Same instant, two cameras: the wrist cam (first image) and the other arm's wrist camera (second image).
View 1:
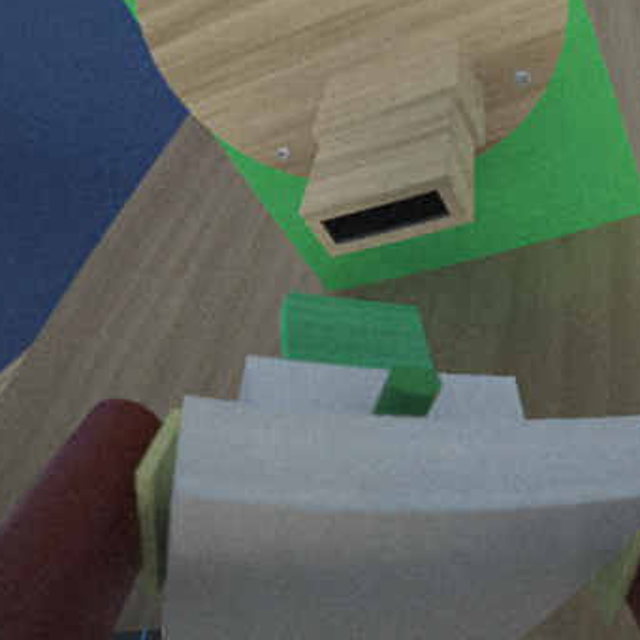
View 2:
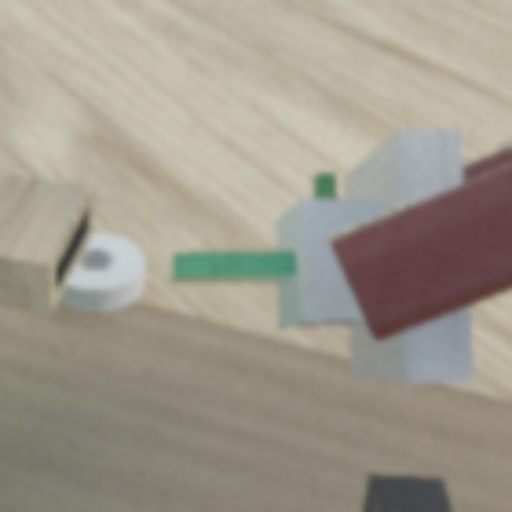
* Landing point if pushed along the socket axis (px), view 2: (68, 251)
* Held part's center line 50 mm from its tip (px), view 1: (386, 550)
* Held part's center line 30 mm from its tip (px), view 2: (303, 267)
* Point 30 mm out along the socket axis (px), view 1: (365, 331)
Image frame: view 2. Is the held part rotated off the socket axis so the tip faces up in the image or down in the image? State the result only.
Down
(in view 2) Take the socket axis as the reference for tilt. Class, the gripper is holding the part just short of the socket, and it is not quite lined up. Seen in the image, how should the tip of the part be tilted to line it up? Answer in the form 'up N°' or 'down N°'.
up 10.0°
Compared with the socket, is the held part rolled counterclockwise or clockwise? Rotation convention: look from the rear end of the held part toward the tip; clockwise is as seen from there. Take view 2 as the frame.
Clockwise
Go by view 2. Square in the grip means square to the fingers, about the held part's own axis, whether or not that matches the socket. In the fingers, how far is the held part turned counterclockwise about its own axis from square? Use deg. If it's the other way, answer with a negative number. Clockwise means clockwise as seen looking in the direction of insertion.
-9.3
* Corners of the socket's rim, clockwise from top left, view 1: (323, 222), (435, 192), (447, 214), (337, 242)
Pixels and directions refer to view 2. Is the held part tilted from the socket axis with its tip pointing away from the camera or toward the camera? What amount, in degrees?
Toward, 12.6°
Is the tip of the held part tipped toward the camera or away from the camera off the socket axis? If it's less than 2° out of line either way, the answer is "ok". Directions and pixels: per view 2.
Toward
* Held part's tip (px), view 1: (349, 309)
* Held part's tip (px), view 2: (171, 268)
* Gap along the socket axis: 25.1 mm
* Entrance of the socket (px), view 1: (384, 218)
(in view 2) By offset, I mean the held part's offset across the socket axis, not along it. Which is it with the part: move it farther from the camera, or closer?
Move it farther from the camera, 3.6 mm.
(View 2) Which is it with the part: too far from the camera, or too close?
Too close to the camera, 3.6 mm.
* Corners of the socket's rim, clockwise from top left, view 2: (88, 208), (88, 230), (56, 291), (55, 268)
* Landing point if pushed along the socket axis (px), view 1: (366, 218)
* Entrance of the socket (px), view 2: (73, 248)
